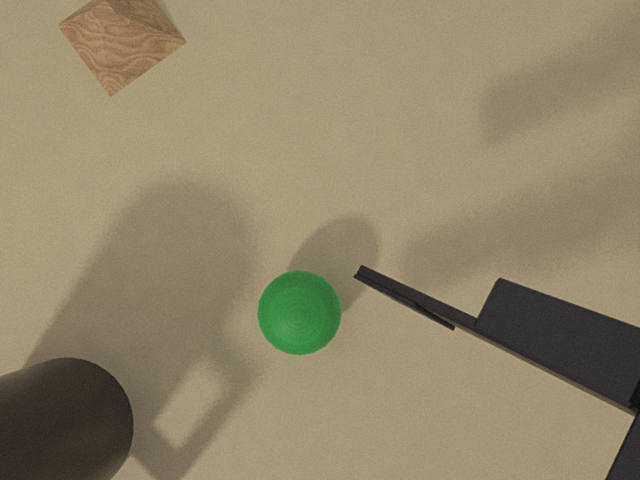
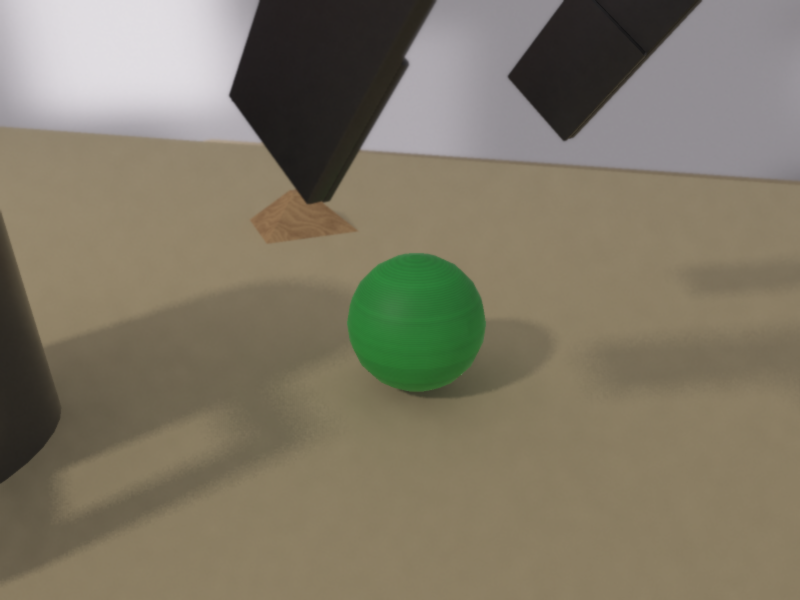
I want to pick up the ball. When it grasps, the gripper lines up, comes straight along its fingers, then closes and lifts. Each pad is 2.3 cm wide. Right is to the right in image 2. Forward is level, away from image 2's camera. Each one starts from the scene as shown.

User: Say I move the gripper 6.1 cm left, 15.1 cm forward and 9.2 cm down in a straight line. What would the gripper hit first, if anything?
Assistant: The table

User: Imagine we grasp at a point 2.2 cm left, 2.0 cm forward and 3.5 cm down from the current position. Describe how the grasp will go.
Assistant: It slips out of the fingers as they lift.

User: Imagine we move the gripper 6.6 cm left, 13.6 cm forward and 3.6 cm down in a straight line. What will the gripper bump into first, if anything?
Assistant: Nothing

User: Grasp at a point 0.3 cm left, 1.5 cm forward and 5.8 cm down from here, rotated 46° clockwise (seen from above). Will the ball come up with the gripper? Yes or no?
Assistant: Yes

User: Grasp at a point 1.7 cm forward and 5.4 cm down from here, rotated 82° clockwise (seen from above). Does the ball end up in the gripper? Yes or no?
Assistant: Yes

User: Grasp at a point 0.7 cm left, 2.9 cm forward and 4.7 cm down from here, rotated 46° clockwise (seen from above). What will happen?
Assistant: It's held firmly, and lifts cleanly.

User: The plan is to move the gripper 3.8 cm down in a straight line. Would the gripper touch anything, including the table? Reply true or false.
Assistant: false

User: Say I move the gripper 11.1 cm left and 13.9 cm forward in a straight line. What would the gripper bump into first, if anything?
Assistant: Nothing

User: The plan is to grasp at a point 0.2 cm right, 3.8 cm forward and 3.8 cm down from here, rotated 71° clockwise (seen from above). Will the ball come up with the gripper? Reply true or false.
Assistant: false
